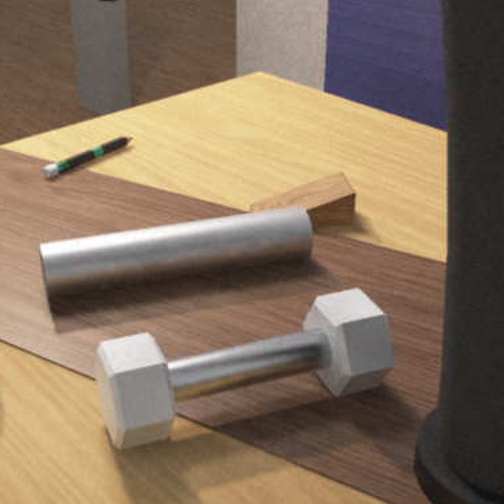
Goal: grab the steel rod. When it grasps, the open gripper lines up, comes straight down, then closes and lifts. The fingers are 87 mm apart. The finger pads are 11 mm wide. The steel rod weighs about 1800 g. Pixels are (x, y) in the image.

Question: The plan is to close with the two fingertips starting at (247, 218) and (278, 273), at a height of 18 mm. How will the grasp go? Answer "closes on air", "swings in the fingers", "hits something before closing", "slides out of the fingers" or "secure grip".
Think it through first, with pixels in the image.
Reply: Way in: clear.
The fingers overlap it by 22 mm from their tips.
Width at the pads: 39 mm
Once gripped, the pads press on it head-on.
Weight: about 1800 g
Center of mass: (177, 250), 64 mm horizontally from the middle of where it's gripped
That's more twist than the pads can resist.
Answer: swings in the fingers
